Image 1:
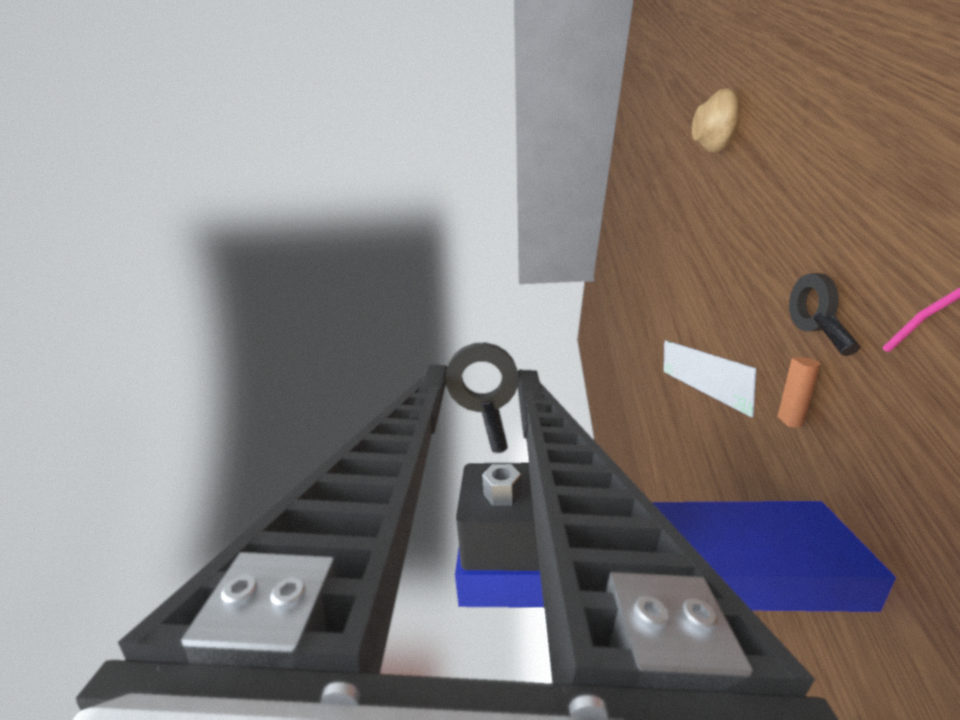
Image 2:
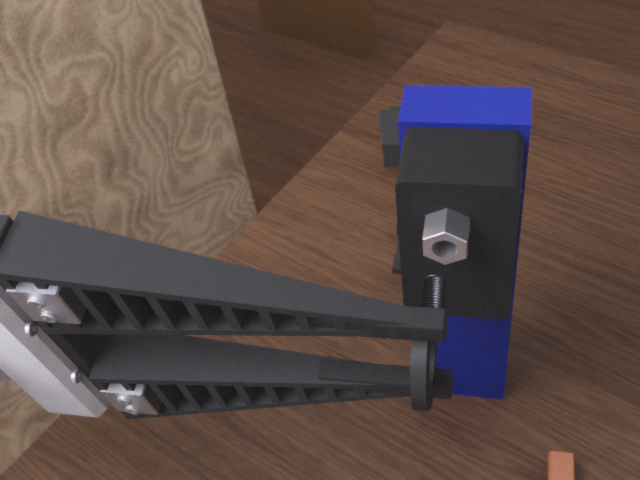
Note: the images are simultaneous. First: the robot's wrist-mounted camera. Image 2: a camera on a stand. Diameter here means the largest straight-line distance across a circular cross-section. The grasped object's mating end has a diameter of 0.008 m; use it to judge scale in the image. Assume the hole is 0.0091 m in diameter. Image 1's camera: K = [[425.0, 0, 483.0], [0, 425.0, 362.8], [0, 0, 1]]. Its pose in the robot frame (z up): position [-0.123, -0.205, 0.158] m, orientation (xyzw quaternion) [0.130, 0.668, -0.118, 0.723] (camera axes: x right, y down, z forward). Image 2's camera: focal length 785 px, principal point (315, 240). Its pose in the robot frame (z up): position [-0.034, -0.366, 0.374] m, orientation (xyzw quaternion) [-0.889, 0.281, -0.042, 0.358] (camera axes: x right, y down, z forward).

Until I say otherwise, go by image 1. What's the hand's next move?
Swing the grasped object's rear end 9.5° right, pivoting on its tip. Shift the grasped object 1.9 mm to the far side. Then guide it straight in.
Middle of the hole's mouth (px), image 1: (501, 474)
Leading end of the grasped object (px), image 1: (499, 448)
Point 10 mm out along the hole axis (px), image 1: (500, 455)
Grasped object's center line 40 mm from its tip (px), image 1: (479, 367)
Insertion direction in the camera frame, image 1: [0.06, 0.92, 0.39]
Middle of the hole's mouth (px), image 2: (444, 249)
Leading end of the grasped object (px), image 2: (435, 282)
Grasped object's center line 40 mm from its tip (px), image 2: (422, 372)
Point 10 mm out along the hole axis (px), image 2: (442, 271)
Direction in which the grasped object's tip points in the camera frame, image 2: [0.21, -0.63, 0.75]
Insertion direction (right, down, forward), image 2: [0.19, -0.75, 0.64]
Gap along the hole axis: 15.1 mm
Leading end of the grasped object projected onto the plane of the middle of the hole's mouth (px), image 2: (439, 248)
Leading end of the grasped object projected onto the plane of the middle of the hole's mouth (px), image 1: (501, 476)
